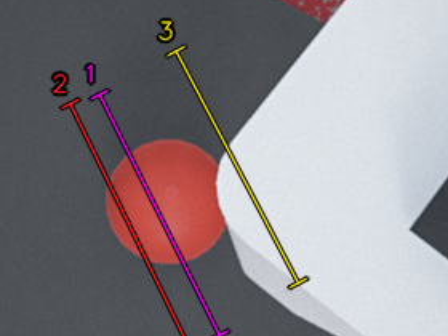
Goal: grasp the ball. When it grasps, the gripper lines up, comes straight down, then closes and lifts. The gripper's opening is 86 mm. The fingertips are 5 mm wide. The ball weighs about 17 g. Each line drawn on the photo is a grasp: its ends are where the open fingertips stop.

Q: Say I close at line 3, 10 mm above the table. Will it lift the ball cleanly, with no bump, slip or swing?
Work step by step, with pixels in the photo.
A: Open fingertips: [176, 51] and [298, 283]
Way in: clear.
Between the pads: nothing. They close 5 mm to the side of it.
Answer: No
